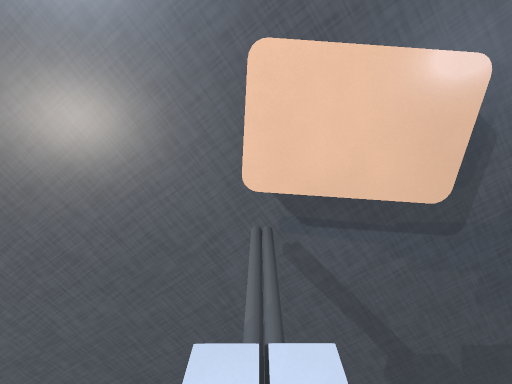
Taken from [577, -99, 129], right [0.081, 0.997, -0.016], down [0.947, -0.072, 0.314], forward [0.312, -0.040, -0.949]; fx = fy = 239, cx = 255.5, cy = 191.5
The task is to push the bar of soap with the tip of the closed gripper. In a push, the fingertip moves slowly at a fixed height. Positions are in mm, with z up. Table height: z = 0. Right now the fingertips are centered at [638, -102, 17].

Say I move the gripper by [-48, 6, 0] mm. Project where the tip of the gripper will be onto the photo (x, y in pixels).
[267, 142]

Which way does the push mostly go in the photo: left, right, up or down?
up

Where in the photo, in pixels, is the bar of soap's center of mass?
[346, 126]

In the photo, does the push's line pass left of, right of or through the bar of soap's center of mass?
Left of it

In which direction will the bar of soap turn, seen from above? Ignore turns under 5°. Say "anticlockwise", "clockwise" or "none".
clockwise
